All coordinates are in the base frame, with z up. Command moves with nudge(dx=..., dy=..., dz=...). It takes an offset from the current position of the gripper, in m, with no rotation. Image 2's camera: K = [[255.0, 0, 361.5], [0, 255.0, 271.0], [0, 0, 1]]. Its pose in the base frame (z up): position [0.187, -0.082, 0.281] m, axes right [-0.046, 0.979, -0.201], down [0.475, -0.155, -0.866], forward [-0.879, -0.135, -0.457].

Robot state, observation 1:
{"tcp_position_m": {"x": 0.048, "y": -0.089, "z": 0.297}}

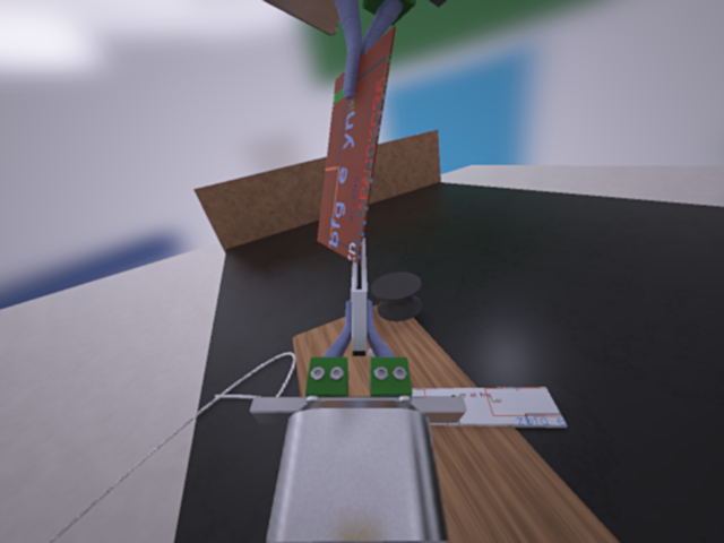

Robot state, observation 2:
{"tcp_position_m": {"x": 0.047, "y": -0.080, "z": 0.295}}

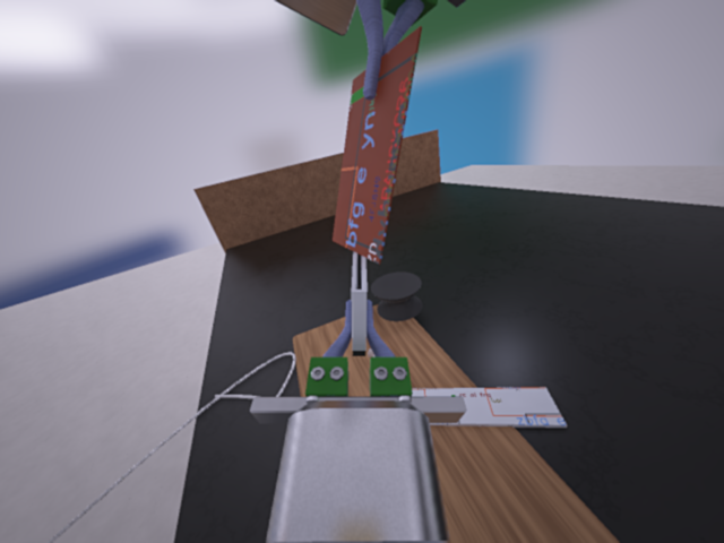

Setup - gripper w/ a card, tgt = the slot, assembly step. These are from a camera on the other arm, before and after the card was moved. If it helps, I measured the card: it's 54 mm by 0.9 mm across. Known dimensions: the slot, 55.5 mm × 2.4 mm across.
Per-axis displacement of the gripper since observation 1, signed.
{"x": -0.001, "y": 0.009, "z": -0.002}
